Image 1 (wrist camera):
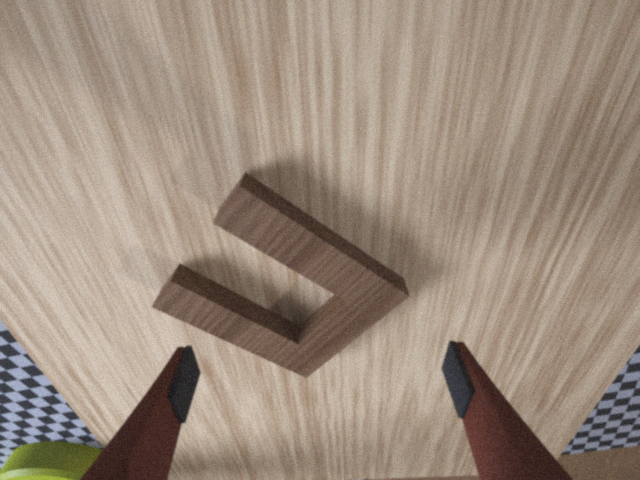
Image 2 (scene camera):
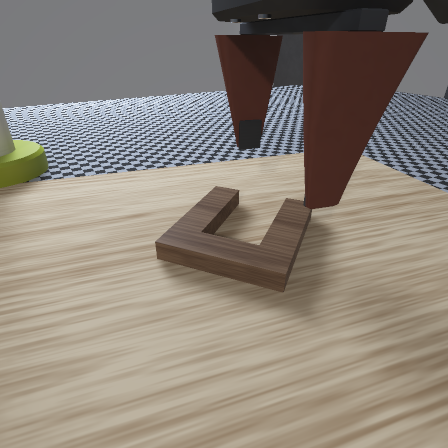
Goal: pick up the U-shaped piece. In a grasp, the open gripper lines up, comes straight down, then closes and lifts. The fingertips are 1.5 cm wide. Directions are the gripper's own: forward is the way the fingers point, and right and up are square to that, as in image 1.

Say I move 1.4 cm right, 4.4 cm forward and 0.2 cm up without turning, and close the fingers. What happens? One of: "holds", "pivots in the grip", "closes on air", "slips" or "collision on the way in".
holds

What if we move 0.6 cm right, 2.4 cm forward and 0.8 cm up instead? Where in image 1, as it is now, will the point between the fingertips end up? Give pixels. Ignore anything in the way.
(334, 289)

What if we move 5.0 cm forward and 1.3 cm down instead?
(319, 286)

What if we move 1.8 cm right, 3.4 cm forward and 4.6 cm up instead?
(370, 184)

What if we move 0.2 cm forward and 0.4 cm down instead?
(321, 360)

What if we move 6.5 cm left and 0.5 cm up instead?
(120, 350)

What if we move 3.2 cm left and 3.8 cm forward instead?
(245, 282)

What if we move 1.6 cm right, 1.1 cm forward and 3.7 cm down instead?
(359, 390)
